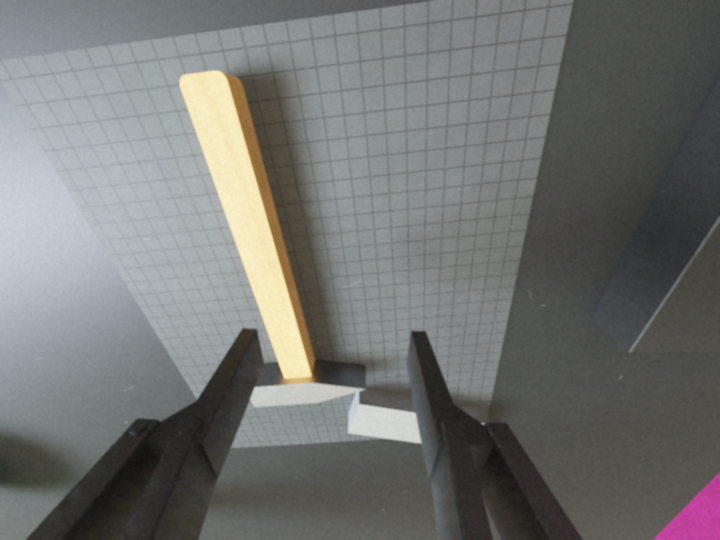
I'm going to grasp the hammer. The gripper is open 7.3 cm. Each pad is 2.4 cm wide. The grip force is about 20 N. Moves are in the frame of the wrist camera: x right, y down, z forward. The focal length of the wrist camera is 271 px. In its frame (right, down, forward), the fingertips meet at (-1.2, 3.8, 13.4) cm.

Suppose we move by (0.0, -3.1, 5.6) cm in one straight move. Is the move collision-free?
No.

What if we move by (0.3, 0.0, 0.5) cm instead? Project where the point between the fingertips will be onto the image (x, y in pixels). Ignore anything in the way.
(341, 345)

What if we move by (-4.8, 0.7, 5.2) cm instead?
(271, 336)

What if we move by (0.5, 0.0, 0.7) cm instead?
(346, 343)

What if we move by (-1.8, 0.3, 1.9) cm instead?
(305, 342)

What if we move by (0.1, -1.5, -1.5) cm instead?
(333, 323)

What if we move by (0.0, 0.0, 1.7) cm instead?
(337, 339)

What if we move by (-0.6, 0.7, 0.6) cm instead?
(325, 358)

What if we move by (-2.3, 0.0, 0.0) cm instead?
(287, 347)
